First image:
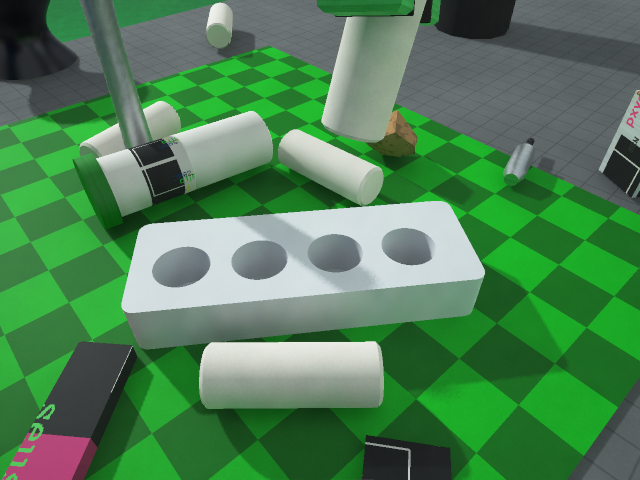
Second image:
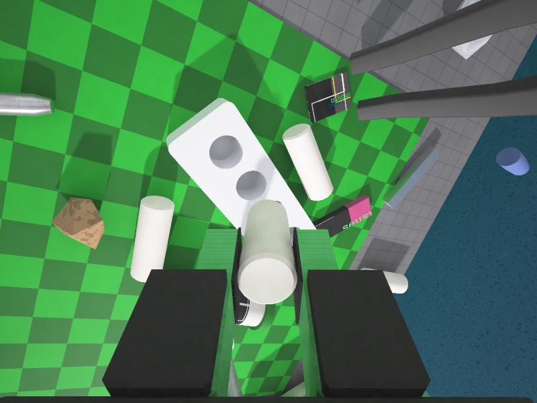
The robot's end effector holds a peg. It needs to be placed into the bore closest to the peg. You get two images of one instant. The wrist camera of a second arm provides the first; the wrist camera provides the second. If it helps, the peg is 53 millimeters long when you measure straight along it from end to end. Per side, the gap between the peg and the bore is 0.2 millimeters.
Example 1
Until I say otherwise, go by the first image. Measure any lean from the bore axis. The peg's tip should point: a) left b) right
b
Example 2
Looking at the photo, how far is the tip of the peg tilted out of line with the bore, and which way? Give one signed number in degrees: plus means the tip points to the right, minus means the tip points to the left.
-13°
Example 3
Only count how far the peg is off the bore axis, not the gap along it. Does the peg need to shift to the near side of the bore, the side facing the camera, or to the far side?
near
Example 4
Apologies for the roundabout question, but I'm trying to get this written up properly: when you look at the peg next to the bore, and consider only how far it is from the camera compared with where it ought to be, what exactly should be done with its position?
Move it closer to the camera
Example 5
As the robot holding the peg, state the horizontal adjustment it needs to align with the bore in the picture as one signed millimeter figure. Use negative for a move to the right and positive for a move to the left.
+3.8 mm
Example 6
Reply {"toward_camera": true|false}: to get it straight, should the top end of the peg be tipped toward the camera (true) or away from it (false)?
{"toward_camera": true}
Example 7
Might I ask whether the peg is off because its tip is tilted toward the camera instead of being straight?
Yes
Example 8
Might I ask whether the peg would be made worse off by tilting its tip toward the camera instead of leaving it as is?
Yes
